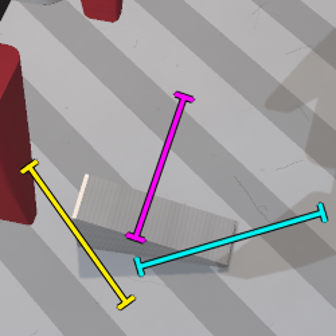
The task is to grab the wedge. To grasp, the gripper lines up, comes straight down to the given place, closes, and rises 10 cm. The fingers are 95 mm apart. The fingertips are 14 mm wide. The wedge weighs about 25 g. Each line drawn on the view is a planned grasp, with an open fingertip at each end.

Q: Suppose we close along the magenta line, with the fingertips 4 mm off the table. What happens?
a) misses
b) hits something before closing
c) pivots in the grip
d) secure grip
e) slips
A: b
